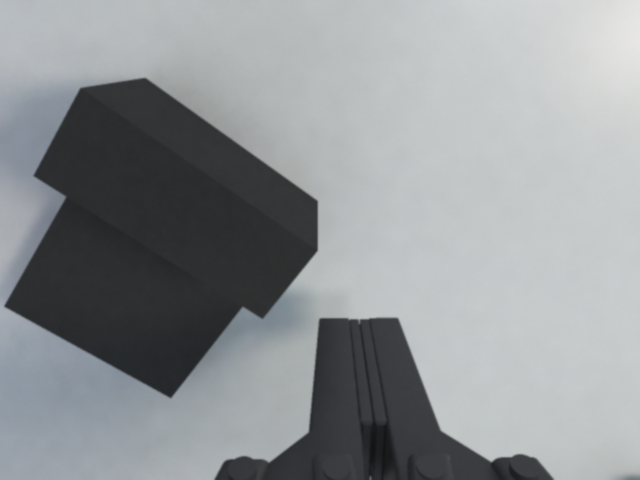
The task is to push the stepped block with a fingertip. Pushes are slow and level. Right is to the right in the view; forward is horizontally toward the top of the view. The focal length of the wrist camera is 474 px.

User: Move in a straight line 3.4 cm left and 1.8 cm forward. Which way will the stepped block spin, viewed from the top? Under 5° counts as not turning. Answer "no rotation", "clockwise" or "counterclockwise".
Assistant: no rotation

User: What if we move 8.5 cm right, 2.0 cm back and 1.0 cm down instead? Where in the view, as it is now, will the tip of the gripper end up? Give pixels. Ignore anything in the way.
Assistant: (637, 381)

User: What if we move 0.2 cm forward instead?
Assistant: (358, 338)

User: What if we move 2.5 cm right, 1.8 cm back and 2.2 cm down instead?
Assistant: (428, 352)
